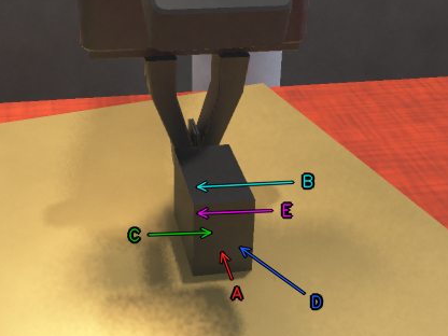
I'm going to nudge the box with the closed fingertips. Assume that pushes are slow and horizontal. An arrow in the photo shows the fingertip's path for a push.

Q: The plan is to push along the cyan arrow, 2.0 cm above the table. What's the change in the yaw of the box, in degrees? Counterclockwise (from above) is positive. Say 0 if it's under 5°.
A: 45
